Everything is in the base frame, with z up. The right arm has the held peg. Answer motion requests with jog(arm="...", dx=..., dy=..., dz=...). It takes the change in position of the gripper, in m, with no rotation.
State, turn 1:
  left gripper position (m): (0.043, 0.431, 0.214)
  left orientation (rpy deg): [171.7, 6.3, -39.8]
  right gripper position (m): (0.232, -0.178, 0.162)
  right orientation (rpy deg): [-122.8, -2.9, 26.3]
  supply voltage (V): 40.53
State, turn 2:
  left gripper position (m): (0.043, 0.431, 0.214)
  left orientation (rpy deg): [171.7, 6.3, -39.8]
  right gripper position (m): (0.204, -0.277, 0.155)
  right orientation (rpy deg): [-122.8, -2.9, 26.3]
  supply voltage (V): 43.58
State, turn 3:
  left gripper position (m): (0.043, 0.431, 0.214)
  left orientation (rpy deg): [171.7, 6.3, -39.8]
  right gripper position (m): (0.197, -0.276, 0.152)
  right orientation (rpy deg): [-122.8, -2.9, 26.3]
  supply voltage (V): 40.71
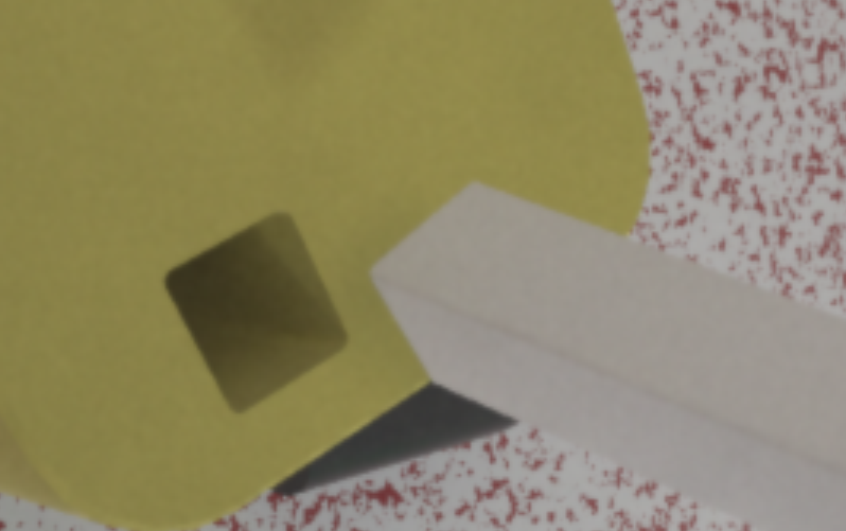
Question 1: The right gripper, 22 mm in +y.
jog(arm="right", dx=0.000, dy=0.022, dz=0.000)
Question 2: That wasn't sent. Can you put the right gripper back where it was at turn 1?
jog(arm="right", dx=0.035, dy=0.098, dz=0.010)
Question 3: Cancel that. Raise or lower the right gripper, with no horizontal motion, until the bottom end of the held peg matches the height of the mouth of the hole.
jog(arm="right", dx=0.000, dy=0.000, dz=-0.012)
